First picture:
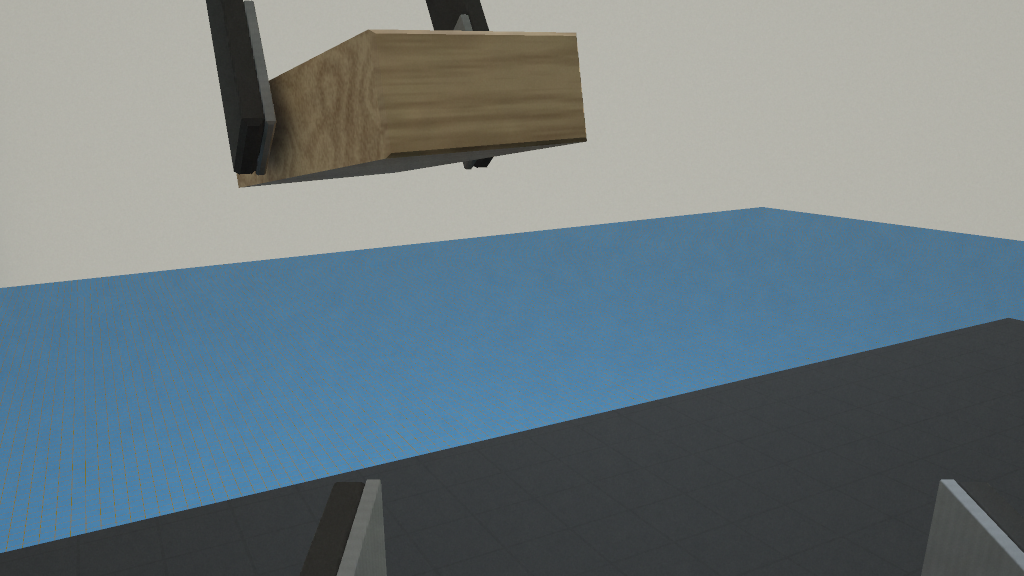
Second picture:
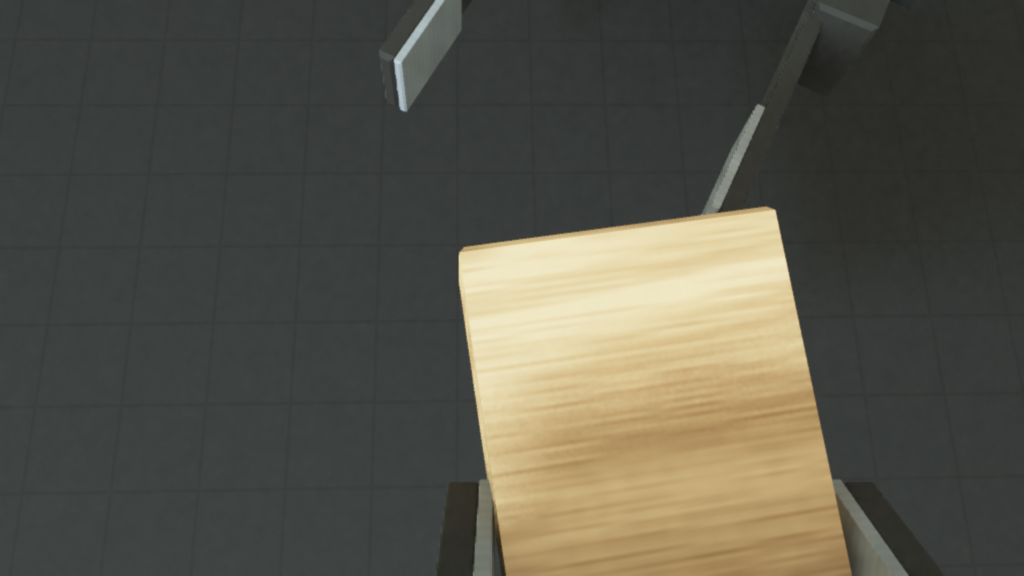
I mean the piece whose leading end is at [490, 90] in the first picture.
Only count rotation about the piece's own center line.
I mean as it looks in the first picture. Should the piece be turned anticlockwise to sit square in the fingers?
no
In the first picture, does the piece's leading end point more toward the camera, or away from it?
toward
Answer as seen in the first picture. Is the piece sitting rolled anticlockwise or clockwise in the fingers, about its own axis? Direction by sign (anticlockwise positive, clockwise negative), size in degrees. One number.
4
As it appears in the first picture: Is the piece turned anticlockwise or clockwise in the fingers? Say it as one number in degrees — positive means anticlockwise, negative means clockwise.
4
